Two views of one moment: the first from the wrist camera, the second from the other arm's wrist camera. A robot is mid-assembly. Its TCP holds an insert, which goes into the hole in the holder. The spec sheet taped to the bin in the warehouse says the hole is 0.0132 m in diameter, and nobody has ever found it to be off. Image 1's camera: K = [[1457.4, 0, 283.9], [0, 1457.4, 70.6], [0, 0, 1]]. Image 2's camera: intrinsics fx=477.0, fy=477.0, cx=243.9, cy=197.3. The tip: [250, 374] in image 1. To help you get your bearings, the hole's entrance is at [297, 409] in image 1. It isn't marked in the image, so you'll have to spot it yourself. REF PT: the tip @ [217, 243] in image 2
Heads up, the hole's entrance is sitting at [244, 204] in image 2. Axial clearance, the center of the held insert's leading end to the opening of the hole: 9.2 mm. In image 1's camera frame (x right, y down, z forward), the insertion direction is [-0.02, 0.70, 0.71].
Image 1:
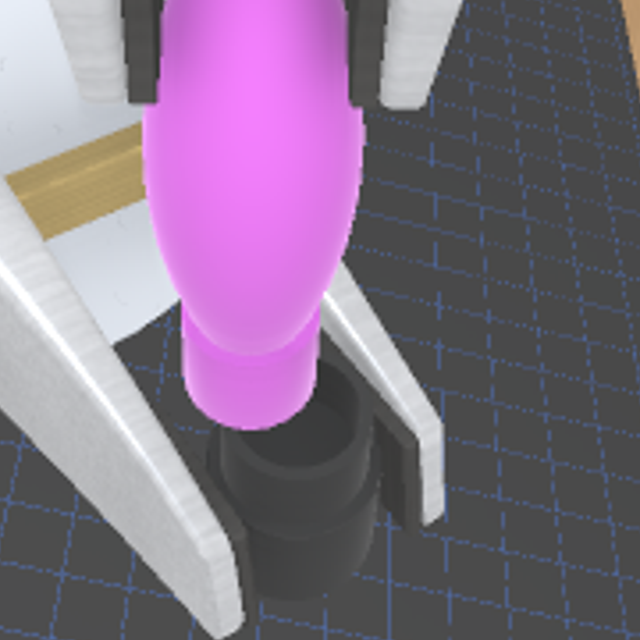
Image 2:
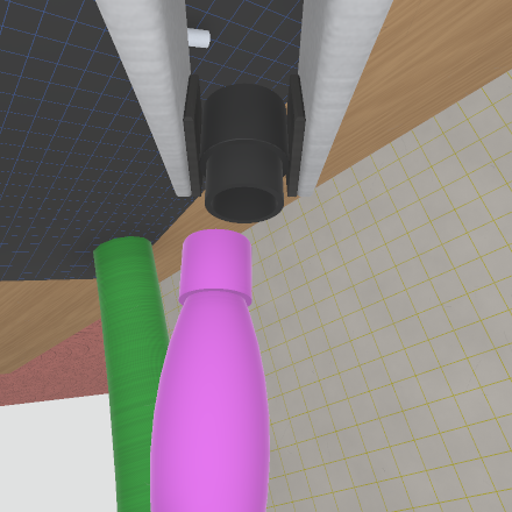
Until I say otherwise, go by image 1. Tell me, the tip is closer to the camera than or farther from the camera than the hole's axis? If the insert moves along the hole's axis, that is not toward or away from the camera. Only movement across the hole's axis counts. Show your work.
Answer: Image 1: tip at [250, 374], hole at [297, 409]
Image 2: tip at [217, 243], hole at [244, 204]
Let g be the gap along the axis, d the offset away from image 1's camera, and s the offset to the right in image 1
s ≈ -4.8 mm
In image 1 it looks 3.1 mm out along the axis: 0.52 g + 0.85 d + 0.03 s = 3.1
In image 2 it looks 7.4 mm out along the axis: 0.86 g - 0.43 d + 0.27 s = 7.4
Solving: g = 9.2 mm, d = -1.8 mm
So: Closer

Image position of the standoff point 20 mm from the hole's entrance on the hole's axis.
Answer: [303, 295]

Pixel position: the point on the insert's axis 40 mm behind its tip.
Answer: [253, 91]

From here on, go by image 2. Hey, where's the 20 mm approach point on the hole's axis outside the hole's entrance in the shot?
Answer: [244, 301]

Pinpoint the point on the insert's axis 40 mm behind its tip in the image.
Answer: [209, 493]

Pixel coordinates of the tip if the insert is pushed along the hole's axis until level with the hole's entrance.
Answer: [218, 202]

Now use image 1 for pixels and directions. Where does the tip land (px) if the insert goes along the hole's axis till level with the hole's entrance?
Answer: [249, 423]

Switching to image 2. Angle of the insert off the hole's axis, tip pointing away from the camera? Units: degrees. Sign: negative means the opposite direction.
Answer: 0
